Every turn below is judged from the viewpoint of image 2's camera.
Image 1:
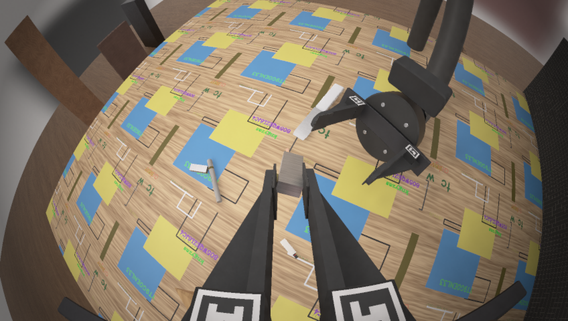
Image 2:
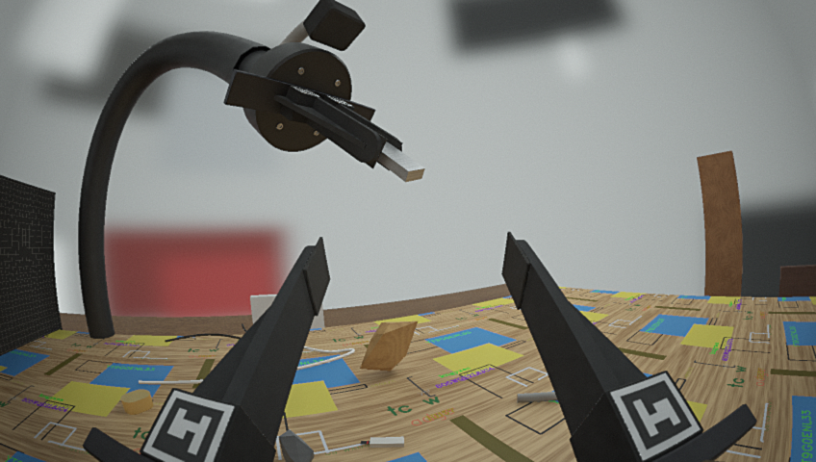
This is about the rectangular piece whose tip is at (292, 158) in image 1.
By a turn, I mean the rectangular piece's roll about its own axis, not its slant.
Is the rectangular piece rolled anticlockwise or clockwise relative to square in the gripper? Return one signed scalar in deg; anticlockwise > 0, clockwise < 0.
16
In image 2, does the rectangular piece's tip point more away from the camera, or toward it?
toward
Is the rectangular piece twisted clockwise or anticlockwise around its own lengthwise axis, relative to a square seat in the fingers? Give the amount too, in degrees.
16° anticlockwise
